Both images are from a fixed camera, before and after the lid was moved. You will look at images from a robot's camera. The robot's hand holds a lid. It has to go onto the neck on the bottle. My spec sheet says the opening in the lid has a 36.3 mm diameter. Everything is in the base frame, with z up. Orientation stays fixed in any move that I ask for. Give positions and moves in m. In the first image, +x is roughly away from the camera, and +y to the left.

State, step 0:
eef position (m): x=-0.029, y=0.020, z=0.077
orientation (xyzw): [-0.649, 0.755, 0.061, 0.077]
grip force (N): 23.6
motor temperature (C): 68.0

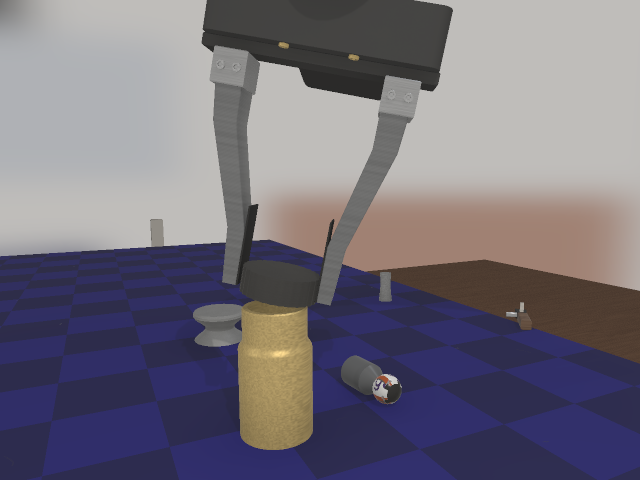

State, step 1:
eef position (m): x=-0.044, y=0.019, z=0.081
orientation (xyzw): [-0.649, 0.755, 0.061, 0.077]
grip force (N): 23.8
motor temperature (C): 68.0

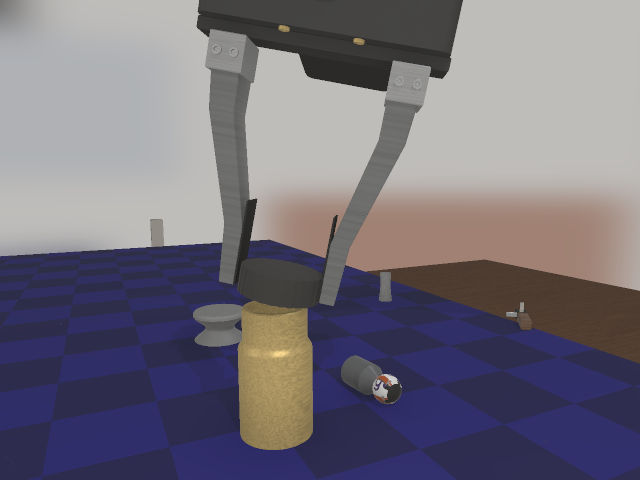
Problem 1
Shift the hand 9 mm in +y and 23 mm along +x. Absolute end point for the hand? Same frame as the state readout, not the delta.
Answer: x=-0.021, y=0.028, z=0.081
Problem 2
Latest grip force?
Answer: 23.8 N
